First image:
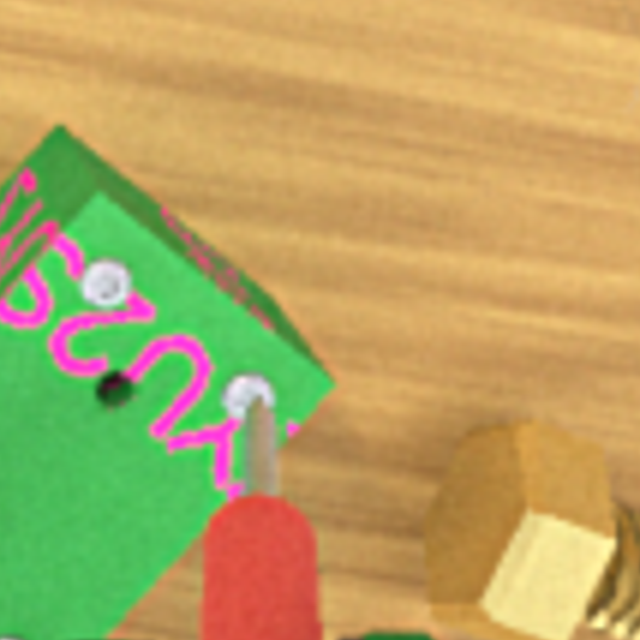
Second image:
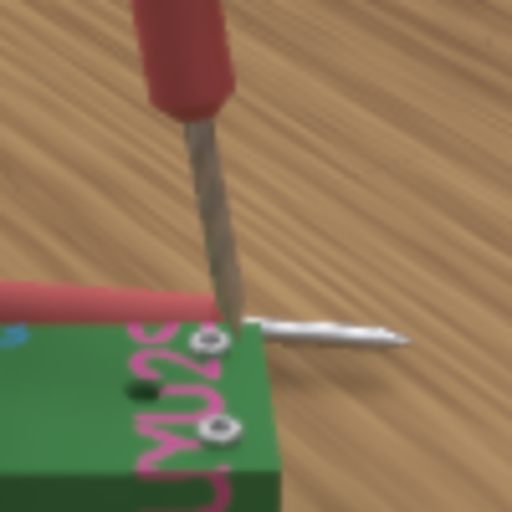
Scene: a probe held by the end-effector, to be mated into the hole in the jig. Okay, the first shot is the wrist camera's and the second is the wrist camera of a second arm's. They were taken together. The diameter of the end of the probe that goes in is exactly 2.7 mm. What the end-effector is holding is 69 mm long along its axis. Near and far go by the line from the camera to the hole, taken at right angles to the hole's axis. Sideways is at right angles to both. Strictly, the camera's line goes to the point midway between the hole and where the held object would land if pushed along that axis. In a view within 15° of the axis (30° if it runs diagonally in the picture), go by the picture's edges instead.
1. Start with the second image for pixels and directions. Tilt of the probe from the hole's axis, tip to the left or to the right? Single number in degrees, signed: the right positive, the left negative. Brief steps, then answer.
Tip at [238, 341]
30 mm back along its center line: [179, 24]
If it were straight, that would be at [249, 34]
The difference has a component of 68.9 px to the left
At about 11.67 px/mm, that's 68.9 / 11.67 = 5.9 mm
Its rear end leans asin(5.9 / 30) = 11° that way, so its tip points to the right
=> 11
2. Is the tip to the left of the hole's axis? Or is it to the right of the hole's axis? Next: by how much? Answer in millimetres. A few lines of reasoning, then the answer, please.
Tip at [238, 341], hole at [144, 390]
Gap along the axis ≈ 8.8 mm
Pushed straight in, it lands at [235, 420]
Its miss has a component of 91.7 px to the right
Scale that way ≈ 10.32 px/mm
Offset = 91.7 / 10.32 = 8.9 mm
=> right, 8.9 mm
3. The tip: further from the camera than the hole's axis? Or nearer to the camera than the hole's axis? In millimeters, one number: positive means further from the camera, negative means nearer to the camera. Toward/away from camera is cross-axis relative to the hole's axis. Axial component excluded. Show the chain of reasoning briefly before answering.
The second image: tip at [238, 341], hole at [144, 390]
The first image: tip at [258, 398], hole at [116, 392]
Let g be the gap along the axis, d the offset away from the second image's camera, and s the offset to the right in the second image
s ≈ 8.9 mm
In the second image it looks 4.6 mm out along the axis: 0.85 g + 0.53 d - 0.01 s = 4.6
In the first image it looks 5.0 mm out along the axis: 0.42 g - 0.84 d - 0.34 s = 5.0
Solving: g = 8.7 mm, d = -5.2 mm
=> -5.2
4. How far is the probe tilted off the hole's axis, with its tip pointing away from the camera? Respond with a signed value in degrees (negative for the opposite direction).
-8
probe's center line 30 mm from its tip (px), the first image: [260, 590]
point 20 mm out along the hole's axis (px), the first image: [165, 496]
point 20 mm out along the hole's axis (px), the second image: [145, 206]
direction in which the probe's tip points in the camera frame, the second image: [0.20, 0.87, 0.45]
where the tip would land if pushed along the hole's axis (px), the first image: [232, 357]
